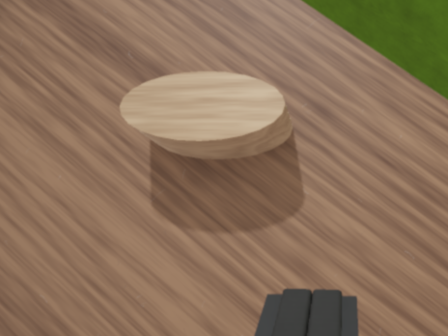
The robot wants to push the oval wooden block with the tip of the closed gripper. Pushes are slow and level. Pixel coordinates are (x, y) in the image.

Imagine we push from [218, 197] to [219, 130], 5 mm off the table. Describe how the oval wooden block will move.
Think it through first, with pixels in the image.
In the image, it goes mostly up.
The center of mass is at [212, 117]. Projected to the push's height, it's at [219, 126].
The push's line passes through the center of mass.
Pushing up, through the center of mass, slides it with almost no turn.
Answer: It slides along with almost no turn.
